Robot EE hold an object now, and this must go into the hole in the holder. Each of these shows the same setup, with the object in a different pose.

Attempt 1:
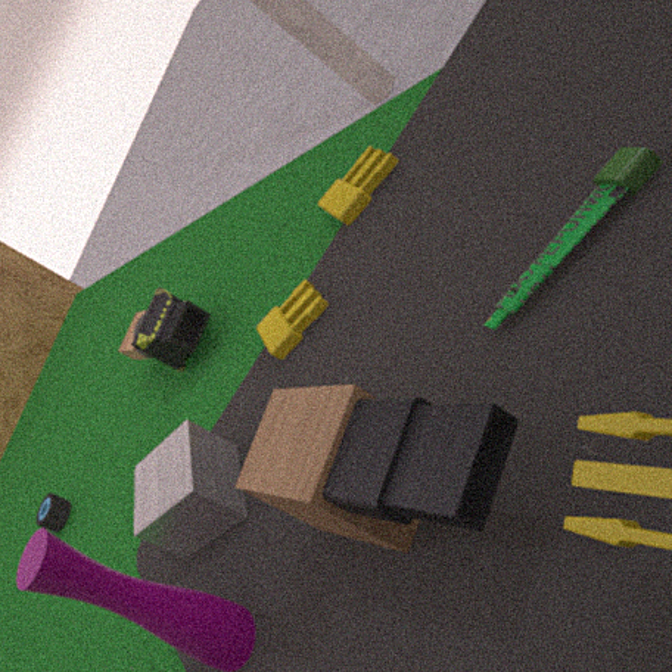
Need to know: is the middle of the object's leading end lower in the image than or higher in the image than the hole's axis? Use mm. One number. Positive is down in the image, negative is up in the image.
-0.3
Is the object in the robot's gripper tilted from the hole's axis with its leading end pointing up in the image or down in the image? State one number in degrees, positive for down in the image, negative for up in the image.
-1.7
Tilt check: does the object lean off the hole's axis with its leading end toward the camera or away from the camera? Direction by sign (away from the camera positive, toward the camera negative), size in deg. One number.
0.7
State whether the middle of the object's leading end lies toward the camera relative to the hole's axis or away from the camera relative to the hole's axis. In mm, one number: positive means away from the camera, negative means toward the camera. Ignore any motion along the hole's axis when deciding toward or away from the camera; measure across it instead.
-3.2
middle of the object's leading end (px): x=581, y=474

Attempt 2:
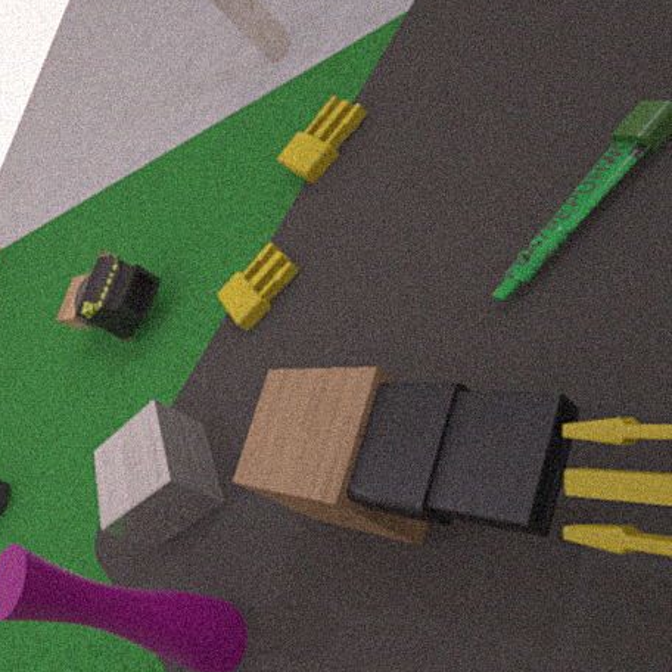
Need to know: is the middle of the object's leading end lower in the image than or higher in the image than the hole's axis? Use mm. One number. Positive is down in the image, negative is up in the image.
2.7
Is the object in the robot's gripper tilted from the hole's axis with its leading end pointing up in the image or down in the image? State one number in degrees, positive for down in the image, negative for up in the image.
3.1
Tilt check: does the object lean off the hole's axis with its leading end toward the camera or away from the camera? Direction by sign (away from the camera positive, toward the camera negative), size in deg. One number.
4.4
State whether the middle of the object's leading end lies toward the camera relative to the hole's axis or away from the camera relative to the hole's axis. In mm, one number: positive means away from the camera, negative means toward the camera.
-4.3
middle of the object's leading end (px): x=571, y=481

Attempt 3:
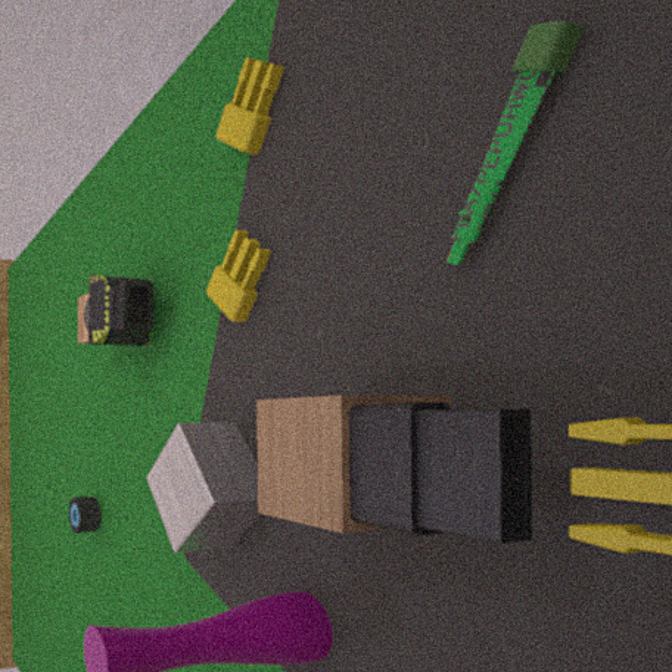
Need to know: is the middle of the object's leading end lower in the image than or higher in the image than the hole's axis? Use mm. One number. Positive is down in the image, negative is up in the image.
0.0
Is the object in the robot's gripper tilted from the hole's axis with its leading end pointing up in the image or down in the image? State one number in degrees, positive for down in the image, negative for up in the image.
0.0
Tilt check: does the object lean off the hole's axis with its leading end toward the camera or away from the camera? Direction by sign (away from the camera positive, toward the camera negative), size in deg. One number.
0.0
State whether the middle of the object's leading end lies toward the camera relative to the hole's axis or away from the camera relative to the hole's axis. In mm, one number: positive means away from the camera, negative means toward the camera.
0.0
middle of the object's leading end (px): x=579, y=480

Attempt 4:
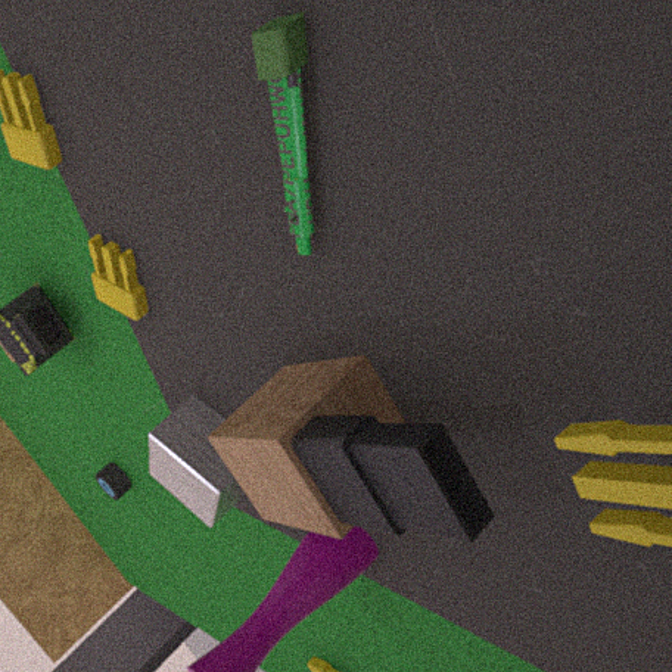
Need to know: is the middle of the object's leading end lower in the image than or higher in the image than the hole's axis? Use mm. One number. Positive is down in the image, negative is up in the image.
-3.3
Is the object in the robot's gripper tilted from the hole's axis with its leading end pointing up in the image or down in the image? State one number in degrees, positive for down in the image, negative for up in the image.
-0.9
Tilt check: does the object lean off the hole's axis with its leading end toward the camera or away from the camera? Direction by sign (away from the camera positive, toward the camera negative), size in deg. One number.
2.1
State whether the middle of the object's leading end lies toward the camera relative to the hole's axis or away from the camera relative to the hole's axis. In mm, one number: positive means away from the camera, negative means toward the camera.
3.7
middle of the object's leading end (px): x=582, y=479

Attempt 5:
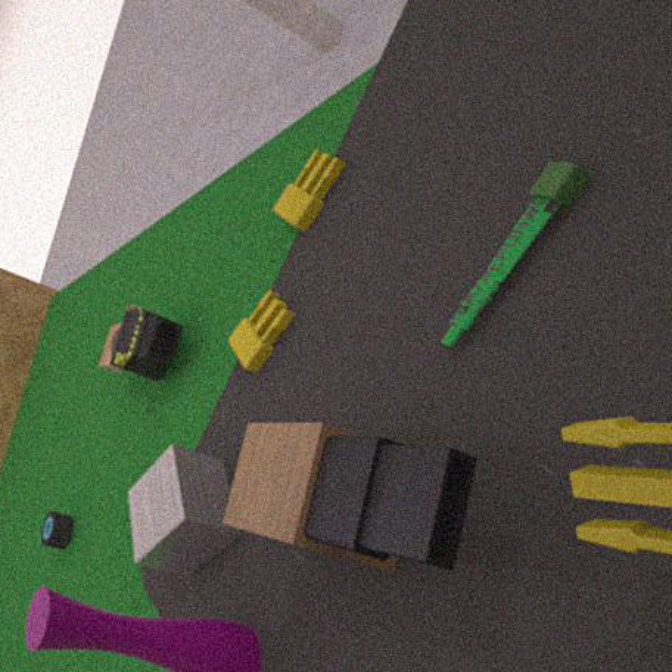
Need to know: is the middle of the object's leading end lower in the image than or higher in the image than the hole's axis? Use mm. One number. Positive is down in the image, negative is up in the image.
-9.3
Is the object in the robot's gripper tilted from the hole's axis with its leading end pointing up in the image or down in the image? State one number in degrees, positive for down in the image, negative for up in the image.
0.0
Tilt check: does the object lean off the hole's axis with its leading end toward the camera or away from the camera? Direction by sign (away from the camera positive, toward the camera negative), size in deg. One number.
0.0
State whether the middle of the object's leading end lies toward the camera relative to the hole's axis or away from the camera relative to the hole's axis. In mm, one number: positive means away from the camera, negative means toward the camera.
-3.3
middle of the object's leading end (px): x=579, y=480

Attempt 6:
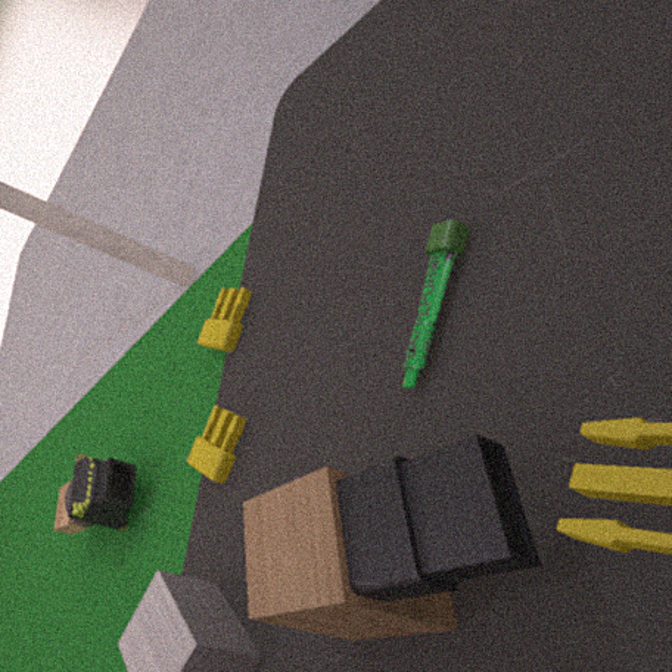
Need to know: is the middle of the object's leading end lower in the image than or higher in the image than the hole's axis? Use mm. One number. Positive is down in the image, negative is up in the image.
0.5
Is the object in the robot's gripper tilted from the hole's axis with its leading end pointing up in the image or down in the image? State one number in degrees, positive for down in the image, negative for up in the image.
-22.9
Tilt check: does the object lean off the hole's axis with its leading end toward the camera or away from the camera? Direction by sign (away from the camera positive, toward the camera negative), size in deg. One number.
10.3
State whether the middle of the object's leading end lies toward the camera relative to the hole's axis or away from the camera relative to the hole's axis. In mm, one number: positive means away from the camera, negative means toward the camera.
-2.0
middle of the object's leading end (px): x=579, y=480

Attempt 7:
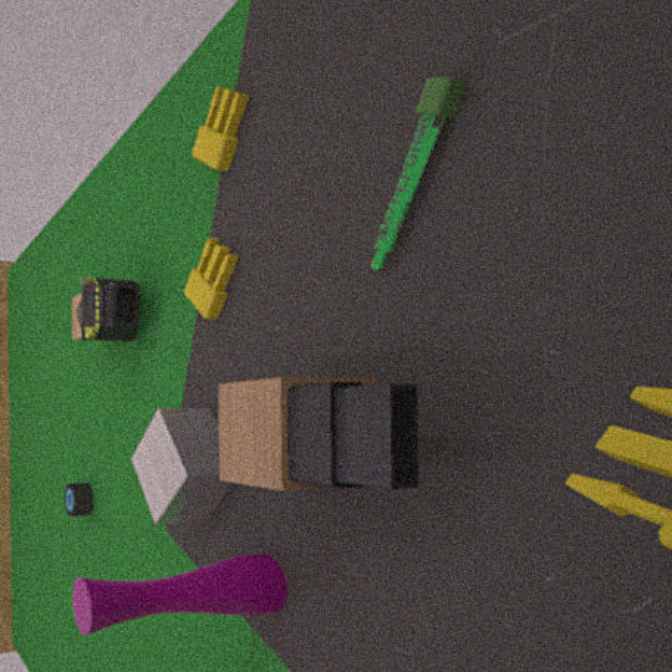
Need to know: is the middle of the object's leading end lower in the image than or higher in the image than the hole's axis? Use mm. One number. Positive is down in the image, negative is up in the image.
0.0
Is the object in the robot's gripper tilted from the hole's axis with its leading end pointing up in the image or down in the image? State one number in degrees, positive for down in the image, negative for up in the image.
-16.2
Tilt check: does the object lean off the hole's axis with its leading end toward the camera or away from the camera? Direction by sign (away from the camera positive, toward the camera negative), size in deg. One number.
13.0
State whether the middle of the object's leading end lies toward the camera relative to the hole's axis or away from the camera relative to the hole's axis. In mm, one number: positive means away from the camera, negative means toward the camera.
-0.6
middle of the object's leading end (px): x=610, y=441

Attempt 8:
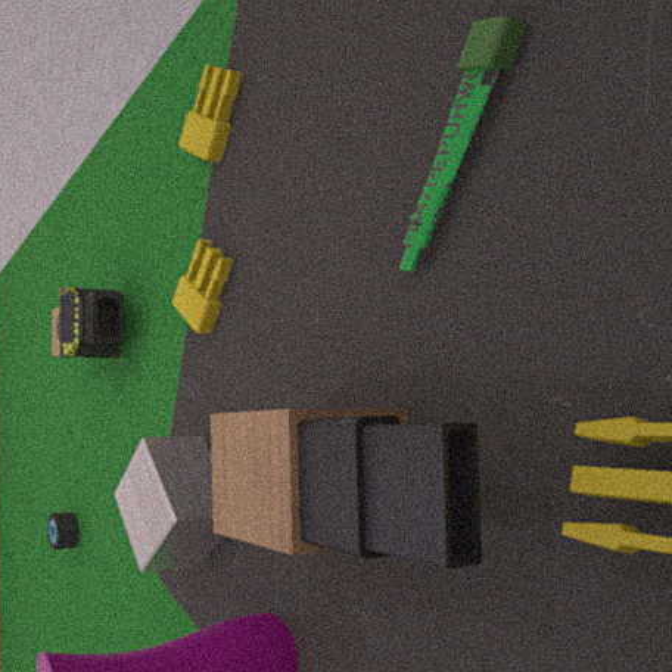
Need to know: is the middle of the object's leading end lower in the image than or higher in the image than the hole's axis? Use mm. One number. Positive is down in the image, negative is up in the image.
-4.5
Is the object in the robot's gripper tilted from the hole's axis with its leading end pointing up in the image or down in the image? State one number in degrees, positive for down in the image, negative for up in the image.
-1.3
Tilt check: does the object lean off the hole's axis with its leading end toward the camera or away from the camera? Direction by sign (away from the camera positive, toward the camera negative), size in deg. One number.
-0.1
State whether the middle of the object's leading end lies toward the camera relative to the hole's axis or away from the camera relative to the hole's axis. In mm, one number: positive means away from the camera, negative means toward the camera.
18.5
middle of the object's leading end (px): x=579, y=480
